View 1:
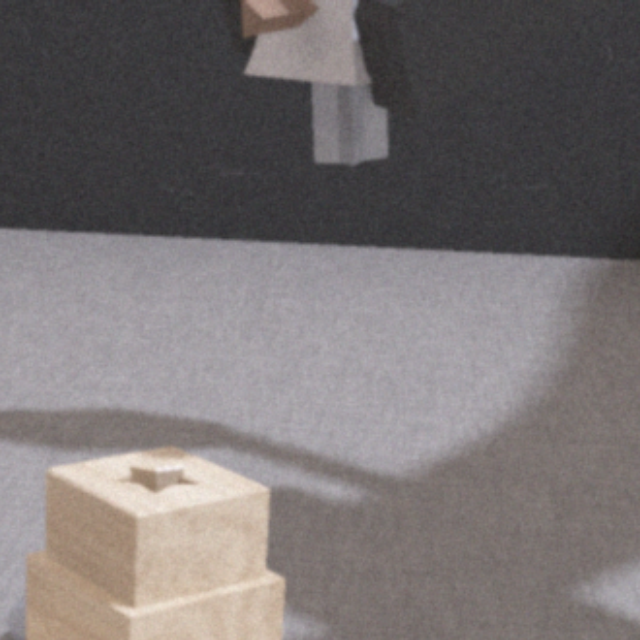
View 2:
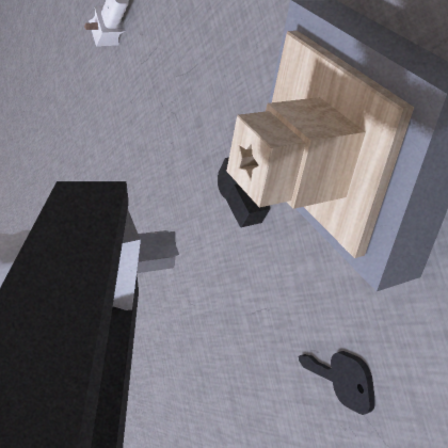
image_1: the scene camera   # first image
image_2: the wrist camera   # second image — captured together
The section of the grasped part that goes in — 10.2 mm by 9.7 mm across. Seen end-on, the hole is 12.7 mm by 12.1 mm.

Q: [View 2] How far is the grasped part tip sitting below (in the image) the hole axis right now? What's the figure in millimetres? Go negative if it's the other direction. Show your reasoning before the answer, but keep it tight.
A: Leading end at [172, 247], hole at [247, 160]
Gap along the axis ≈ 42.2 mm
Pushed straight in, it lands at [302, 217]
Its miss has a component of 66.2 px toward the bottom of the picture
Scale that way ≈ 3.21 px/mm
Offset = 66.2 / 3.21 = 20.6 mm
Final answer: 20.6
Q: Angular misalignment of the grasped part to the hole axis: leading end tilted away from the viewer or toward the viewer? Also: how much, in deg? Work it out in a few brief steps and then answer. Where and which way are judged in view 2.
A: Leading end at [172, 247]
30 mm back along its center line: [55, 262]
If it were straight, that would be at [59, 273]
The difference has a component of 3.0 px away from the viewer
At about 1.0 px/mm, that's 3.0 / 1.0 = 3.0 mm
Its back end leans asin(3.0 / 30) = 6° that way, so its leading end points toward the viewer
Final answer: toward, 6°
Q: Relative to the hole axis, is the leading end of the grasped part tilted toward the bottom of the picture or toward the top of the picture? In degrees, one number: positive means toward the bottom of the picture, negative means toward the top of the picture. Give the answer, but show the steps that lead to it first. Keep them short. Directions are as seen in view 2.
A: Leading end at [172, 247]
30 mm back along its center line: [55, 262]
If it were straight, that would be at [59, 273]
The difference has a component of 10.5 px toward the top of the picture
At about 4.21 px/mm, that's 10.5 / 4.21 = 2.5 mm
Its back end leans asin(2.5 / 30) = 5° that way, so its leading end points toward the bottom of the picture
Final answer: 5
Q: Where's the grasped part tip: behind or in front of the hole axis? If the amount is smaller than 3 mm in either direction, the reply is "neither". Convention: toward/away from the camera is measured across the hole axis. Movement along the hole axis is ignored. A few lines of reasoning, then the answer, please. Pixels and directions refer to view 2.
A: View 2: leading end at [172, 247], hole at [247, 160]
View 1: leading end at [350, 158], hole at [156, 477]
Let g be the gap along the axis, d the offset away from view 2's camera, and s the offset downward in view 2
s ≈ 20.6 mm
In view 2 it looks 23.0 mm out along the axis: 0.86 g + 0.52 d - 0.03 s = 23.0
In view 1 it looks 45.9 mm out along the axis: 0.95 g - 0.3 d - 0.08 s = 45.9
Solving: g = 42.3 mm, d = -24.5 mm
Final answer: in front
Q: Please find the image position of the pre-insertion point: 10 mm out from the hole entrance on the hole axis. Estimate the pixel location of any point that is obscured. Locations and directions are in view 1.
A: [158, 408]
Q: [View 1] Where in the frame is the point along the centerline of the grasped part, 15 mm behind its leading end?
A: [346, 49]
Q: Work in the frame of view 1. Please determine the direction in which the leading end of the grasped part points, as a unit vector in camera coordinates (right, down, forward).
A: [0.09, 0.92, 0.39]
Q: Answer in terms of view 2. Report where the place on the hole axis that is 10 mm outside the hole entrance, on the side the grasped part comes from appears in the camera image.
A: [221, 164]
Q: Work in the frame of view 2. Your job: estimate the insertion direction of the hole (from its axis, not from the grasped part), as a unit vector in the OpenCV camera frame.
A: [0.86, -0.11, 0.49]
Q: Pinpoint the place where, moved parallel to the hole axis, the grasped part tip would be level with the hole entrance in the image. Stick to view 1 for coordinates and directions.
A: [330, 444]
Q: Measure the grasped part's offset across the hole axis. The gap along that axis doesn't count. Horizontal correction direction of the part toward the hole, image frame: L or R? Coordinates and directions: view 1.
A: L
